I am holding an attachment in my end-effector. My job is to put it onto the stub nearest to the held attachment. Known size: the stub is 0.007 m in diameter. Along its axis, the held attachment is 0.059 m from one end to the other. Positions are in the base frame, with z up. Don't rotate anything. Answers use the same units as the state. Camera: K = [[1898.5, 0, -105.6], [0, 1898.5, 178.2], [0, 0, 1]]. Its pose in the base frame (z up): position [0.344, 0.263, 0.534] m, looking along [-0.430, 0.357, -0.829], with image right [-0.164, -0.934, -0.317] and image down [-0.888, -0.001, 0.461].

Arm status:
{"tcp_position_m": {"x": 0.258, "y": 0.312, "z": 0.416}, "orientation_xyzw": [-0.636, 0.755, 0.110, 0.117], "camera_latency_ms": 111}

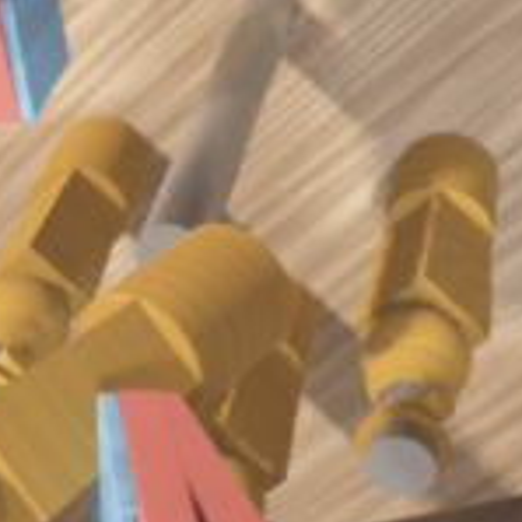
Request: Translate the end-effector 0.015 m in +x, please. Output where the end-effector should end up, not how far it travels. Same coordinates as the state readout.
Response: {"x": 0.273, "y": 0.312, "z": 0.416}
